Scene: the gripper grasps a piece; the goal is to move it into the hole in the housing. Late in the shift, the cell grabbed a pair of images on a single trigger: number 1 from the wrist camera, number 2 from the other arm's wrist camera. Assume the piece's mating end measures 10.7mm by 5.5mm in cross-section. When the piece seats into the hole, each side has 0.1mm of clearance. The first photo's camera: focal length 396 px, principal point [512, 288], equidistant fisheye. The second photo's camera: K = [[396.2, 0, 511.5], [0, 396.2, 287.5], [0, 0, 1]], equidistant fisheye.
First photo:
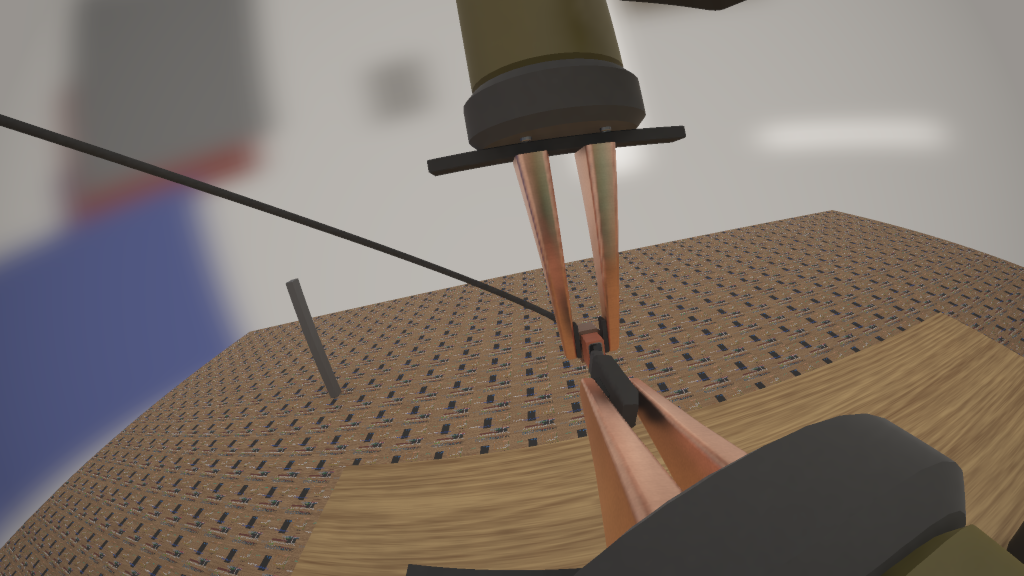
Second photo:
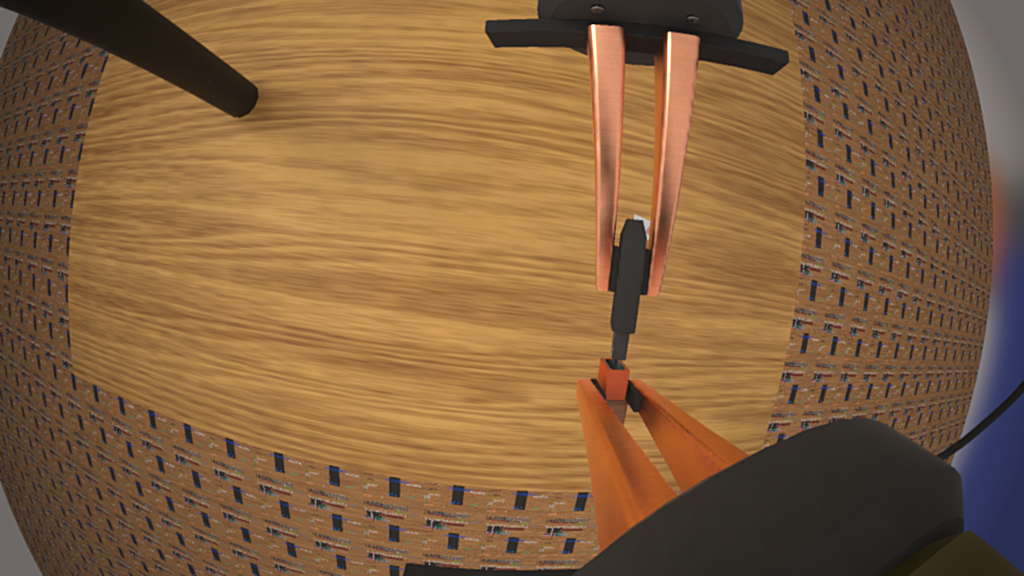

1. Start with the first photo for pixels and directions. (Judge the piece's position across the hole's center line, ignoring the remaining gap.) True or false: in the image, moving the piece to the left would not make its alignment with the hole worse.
False

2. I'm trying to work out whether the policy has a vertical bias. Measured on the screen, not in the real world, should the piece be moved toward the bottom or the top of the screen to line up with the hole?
Top

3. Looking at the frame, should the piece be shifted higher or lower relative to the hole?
Higher

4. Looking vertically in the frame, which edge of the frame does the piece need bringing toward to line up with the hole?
The top edge

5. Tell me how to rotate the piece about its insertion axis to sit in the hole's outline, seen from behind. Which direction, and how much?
Counterclockwise, 13 degrees
